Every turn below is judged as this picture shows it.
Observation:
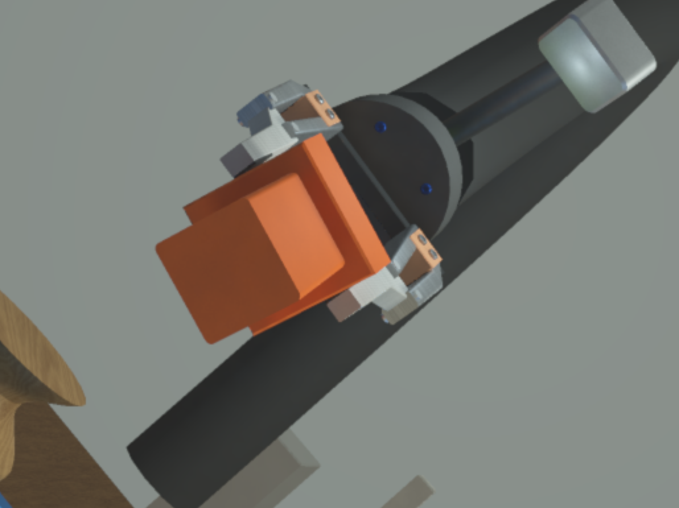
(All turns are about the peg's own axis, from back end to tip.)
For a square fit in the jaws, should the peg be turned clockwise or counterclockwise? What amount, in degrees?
counterclockwise, 8°
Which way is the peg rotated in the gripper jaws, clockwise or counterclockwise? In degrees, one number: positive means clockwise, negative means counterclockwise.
8
